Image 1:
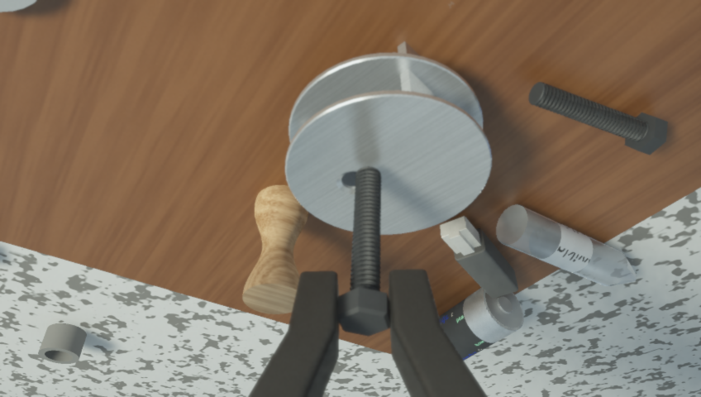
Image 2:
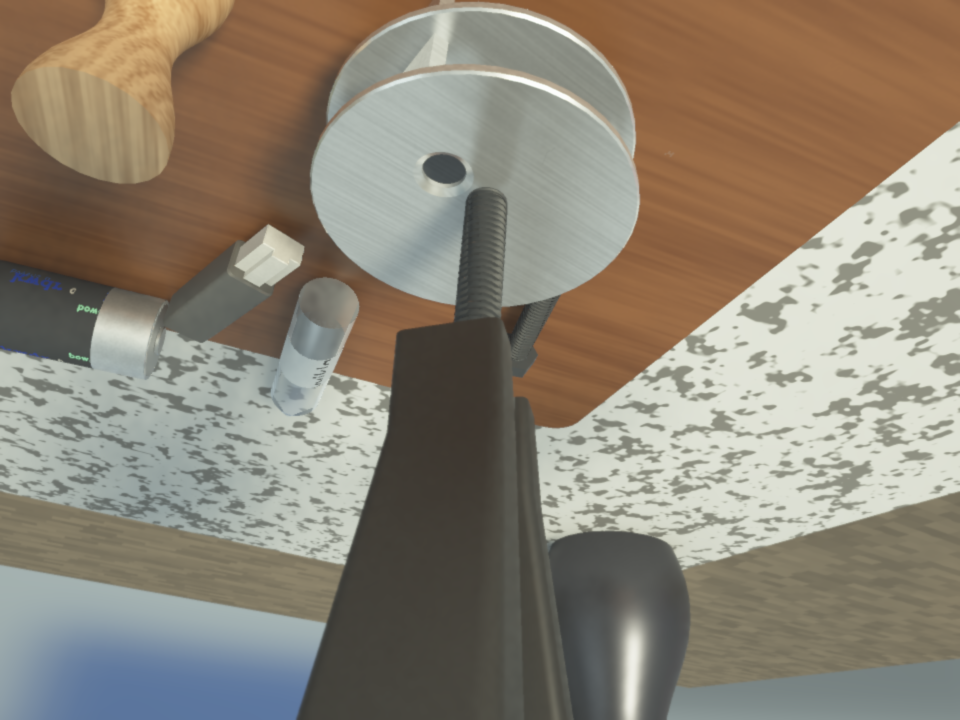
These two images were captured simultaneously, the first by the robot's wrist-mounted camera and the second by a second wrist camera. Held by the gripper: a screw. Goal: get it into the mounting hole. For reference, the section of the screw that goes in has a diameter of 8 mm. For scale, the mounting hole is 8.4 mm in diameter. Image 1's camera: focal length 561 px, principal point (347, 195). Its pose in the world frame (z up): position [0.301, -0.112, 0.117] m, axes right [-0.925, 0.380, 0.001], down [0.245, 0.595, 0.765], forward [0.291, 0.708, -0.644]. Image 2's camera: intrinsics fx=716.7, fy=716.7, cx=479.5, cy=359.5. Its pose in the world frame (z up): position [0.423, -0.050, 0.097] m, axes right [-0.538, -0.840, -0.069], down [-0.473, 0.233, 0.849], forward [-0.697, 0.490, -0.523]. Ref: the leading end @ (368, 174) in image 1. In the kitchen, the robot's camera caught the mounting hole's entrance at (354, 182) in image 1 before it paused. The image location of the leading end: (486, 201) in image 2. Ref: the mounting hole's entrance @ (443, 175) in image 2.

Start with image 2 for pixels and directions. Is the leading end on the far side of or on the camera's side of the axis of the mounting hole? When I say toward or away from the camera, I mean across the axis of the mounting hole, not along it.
far side

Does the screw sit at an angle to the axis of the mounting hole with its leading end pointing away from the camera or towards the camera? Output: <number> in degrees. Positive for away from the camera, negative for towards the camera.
3

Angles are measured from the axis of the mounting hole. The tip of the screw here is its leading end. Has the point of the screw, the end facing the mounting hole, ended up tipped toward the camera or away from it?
Away from it
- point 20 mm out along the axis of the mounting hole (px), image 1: (355, 233)
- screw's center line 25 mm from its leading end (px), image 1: (366, 241)
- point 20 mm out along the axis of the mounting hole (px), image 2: (432, 258)
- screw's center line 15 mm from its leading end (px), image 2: (482, 261)
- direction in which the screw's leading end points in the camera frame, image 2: [0.06, -0.82, 0.57]
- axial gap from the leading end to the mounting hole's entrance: 3 mm
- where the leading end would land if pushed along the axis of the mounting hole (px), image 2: (488, 188)
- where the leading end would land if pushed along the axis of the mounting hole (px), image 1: (368, 166)

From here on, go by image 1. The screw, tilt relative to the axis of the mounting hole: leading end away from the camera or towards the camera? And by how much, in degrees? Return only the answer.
1° away

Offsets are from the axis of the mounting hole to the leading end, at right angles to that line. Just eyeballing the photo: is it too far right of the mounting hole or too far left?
It's too far right.

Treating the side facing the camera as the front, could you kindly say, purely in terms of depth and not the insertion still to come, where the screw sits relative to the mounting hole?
In front of it

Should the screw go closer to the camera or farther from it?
Farther
